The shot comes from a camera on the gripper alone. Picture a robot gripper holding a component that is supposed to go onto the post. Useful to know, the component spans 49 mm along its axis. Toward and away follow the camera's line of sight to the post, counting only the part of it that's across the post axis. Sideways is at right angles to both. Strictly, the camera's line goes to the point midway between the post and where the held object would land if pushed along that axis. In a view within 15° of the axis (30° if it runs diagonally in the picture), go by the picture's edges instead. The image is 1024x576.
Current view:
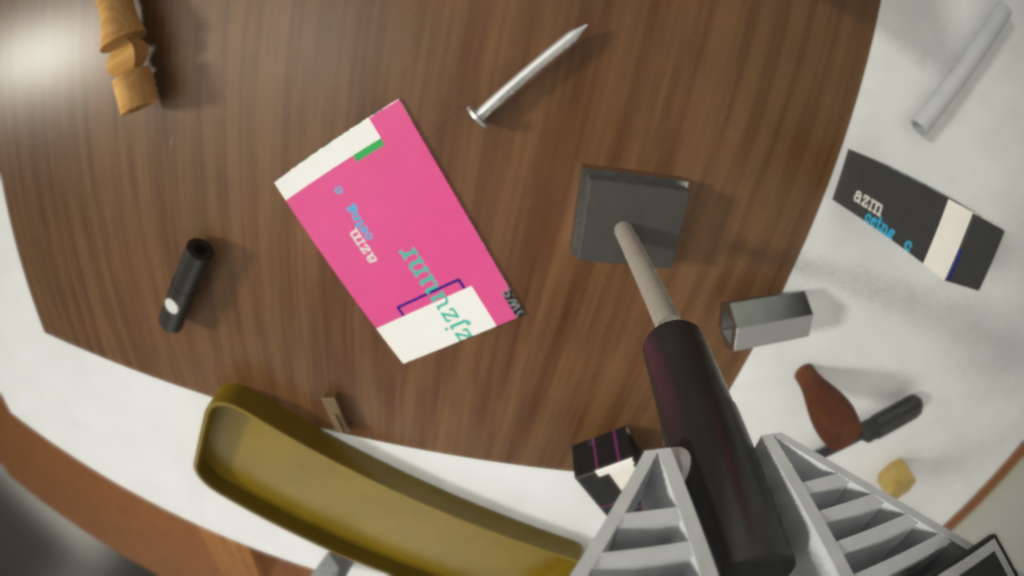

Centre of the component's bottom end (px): (673, 346)
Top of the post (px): (669, 326)
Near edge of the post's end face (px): (665, 316)
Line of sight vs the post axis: 39°
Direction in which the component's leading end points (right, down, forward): [0.08, -0.47, 0.88]

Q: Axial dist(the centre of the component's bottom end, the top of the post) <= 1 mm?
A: No
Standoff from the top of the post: 0.0074 m
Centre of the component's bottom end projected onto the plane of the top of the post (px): (664, 324)
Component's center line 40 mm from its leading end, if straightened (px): (742, 526)

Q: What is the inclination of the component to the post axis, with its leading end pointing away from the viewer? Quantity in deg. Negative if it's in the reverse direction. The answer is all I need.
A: 3

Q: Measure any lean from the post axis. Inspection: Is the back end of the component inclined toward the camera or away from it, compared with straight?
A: The back end is inclined 3° toward the camera.

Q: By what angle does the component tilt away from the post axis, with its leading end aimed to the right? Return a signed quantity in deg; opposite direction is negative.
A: 2

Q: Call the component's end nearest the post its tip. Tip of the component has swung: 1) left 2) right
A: 2

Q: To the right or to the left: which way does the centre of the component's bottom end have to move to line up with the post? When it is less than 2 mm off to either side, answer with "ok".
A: ok

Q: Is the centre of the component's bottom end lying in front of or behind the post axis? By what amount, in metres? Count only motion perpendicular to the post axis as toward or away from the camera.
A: In front, 0.0011 m

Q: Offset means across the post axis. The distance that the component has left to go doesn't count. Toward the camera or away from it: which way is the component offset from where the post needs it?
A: Toward
